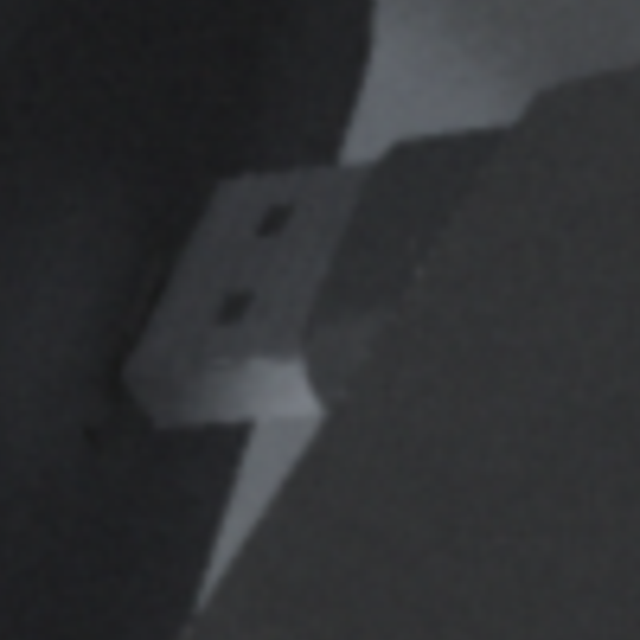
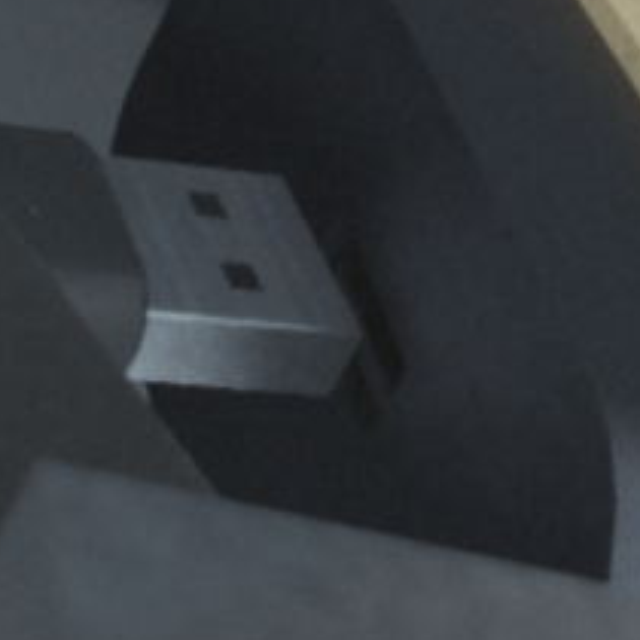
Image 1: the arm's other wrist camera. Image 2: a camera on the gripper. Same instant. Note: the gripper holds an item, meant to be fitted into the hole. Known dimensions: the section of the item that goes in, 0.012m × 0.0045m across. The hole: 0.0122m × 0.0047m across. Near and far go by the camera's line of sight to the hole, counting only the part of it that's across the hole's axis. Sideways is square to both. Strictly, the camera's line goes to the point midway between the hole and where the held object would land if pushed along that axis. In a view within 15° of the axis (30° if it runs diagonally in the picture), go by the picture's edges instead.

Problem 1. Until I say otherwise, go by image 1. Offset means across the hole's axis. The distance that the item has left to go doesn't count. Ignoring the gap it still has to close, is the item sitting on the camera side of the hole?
No

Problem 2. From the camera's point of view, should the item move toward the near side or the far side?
Toward the near side.

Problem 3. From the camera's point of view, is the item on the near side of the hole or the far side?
The far side.

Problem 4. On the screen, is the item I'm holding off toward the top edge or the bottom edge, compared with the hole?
top

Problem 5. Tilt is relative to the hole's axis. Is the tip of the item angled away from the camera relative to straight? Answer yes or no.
yes

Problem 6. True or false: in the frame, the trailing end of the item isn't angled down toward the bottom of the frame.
False

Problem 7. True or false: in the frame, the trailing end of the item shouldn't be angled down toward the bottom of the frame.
True
